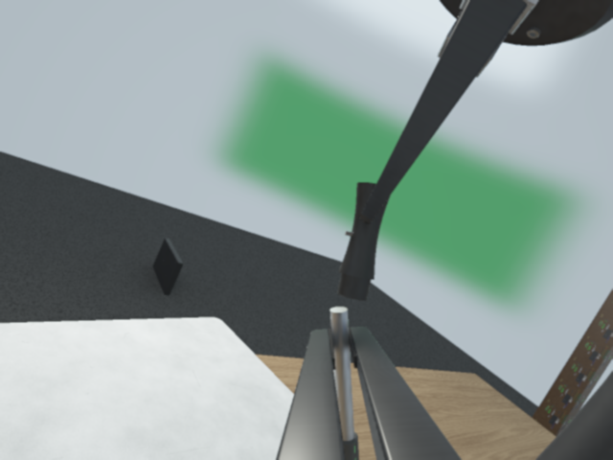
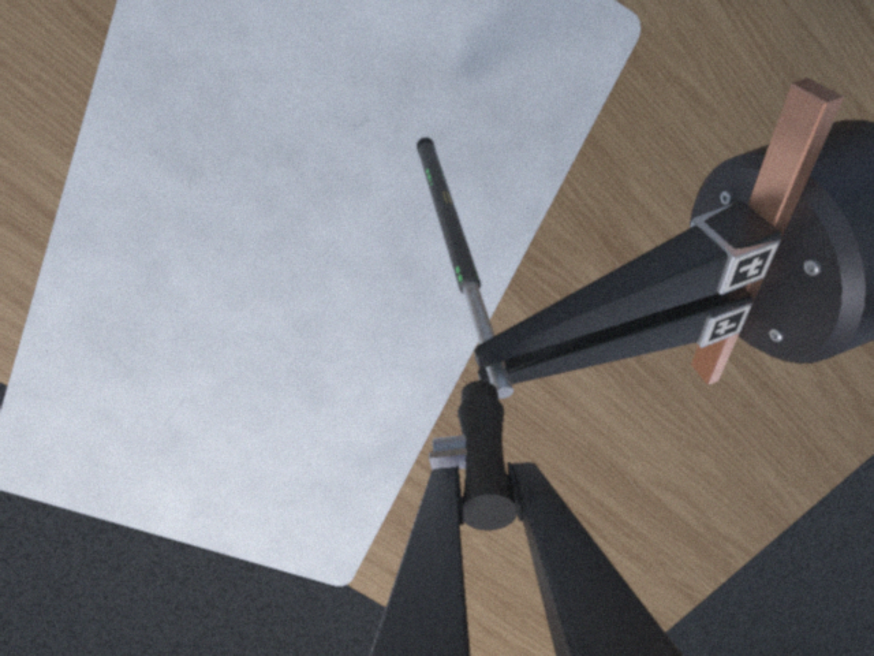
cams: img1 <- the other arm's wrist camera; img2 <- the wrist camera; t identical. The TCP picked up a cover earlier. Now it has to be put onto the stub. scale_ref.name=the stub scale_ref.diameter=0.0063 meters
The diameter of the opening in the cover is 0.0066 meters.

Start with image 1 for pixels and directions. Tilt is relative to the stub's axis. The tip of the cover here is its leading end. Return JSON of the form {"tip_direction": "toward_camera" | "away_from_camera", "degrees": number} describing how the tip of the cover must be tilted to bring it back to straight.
{"tip_direction": "away_from_camera", "degrees": 10}
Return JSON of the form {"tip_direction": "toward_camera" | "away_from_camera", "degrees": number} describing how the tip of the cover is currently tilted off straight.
{"tip_direction": "toward_camera", "degrees": 10}
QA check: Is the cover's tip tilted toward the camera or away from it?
The tip is tilted 10° toward the camera.
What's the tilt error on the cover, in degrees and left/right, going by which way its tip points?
15° left
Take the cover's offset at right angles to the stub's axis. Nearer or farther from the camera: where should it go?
nearer
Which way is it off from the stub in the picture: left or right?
Right
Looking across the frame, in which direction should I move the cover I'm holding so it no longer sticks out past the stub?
To the left.
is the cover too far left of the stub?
no
